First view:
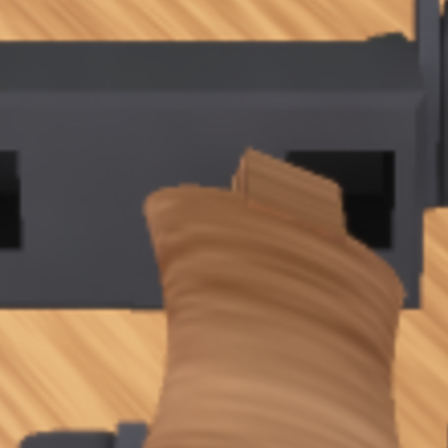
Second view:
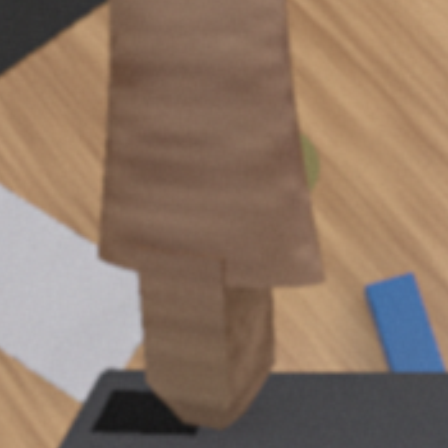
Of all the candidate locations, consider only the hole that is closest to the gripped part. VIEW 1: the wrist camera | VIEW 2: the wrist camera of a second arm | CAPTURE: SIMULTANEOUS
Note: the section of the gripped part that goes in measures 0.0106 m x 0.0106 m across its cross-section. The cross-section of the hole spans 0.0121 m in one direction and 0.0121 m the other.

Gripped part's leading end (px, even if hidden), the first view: (272, 189)
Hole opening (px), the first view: (340, 201)
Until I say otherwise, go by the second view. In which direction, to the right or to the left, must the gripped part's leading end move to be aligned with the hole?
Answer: Left
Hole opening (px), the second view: (152, 411)
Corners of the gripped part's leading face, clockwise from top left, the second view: (184, 421), (207, 405), (244, 412), (222, 430)
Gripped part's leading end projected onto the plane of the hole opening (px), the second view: (214, 418)
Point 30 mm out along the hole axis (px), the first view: (353, 315)
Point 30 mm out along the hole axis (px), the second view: (136, 158)
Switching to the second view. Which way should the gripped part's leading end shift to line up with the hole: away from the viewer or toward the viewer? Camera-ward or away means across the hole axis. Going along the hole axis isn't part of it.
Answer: Away
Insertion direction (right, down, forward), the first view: [0.01, -0.26, 0.97]
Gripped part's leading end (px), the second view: (214, 417)
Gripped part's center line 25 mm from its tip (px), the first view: (277, 280)
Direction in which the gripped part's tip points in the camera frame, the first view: [0.00, -0.26, 0.97]
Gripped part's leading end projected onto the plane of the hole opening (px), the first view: (272, 189)
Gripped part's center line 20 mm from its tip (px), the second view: (204, 249)
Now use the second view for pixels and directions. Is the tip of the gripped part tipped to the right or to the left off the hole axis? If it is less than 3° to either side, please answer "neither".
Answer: neither
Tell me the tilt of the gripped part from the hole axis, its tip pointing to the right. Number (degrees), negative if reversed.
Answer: 1
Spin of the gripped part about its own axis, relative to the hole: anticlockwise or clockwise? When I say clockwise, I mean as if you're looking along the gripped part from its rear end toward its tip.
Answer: Clockwise
